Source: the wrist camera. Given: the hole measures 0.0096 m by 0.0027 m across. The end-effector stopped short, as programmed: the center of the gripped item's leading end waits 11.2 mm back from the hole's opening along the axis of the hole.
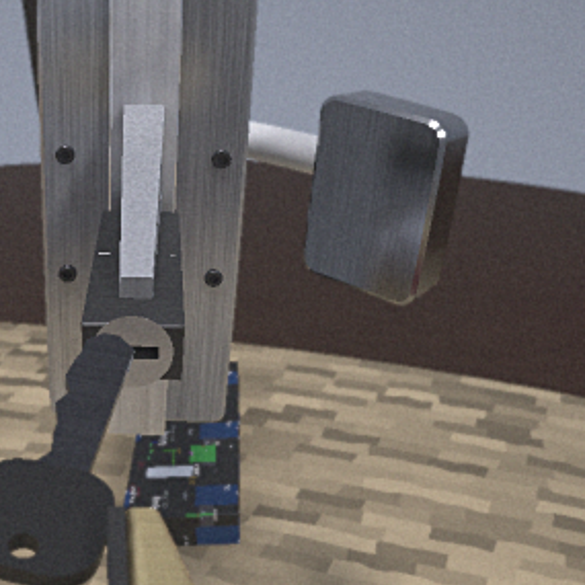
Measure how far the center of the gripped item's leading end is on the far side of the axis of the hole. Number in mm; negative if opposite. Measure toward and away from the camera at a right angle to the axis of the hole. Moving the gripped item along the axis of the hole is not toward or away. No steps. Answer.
-8.2
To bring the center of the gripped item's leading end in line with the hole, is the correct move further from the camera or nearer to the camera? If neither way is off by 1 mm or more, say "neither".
further
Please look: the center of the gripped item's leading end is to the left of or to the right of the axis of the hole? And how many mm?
left, 3.9 mm
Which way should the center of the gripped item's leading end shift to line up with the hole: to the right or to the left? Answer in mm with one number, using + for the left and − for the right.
-3.9
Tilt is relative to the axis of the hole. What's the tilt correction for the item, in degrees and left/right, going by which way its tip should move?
10° left
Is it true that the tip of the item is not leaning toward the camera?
No
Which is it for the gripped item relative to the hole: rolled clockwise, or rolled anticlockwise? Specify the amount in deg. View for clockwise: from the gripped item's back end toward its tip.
clockwise, 6°
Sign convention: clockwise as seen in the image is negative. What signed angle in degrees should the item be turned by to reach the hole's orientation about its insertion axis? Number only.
6
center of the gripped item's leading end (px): (111, 339)
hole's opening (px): (132, 352)
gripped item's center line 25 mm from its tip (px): (72, 432)
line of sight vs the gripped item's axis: 36°
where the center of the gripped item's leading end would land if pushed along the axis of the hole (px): (114, 310)
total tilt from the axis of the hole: 12°
